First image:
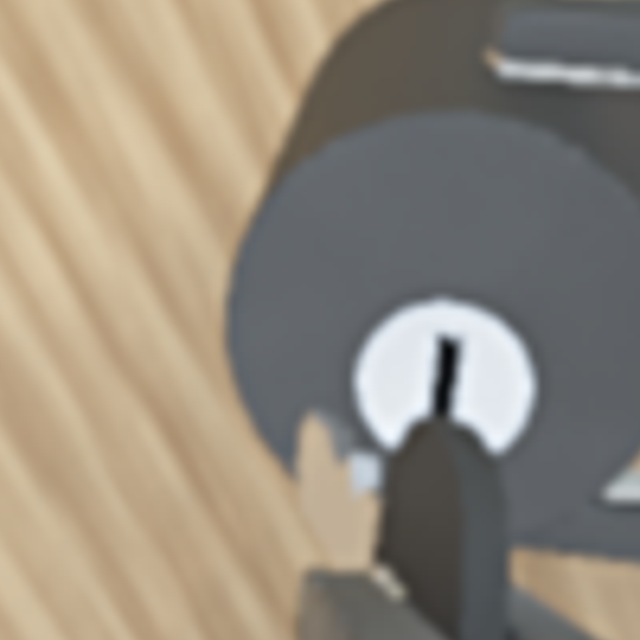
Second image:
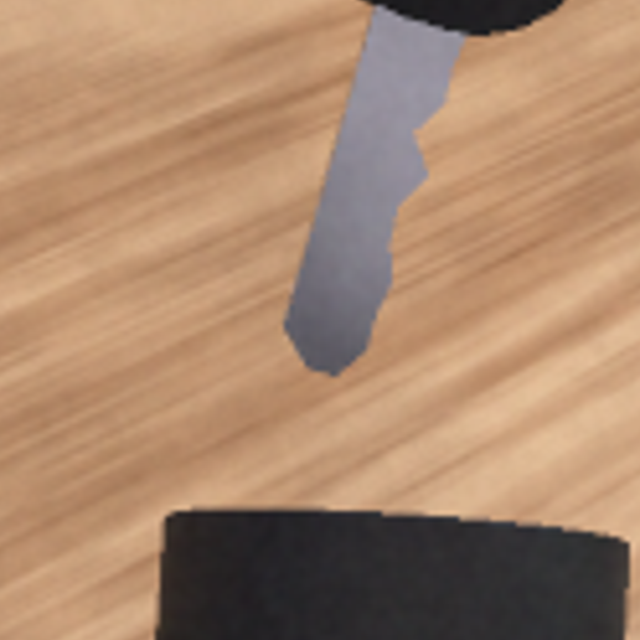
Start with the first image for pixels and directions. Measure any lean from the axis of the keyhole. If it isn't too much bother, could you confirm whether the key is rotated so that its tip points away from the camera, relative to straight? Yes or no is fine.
Yes
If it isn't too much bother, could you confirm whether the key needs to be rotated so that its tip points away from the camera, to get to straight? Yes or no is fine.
No
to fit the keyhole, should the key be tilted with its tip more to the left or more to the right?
right
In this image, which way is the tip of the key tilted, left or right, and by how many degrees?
Left, 14 degrees
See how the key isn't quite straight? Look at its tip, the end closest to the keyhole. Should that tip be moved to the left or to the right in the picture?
Right
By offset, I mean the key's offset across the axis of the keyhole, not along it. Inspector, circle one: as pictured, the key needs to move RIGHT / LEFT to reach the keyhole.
Right
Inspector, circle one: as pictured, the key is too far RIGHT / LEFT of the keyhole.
Left
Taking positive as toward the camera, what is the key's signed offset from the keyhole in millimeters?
-1.8 mm
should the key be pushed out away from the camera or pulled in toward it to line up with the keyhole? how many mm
pulled in toward the camera, 1.8 mm
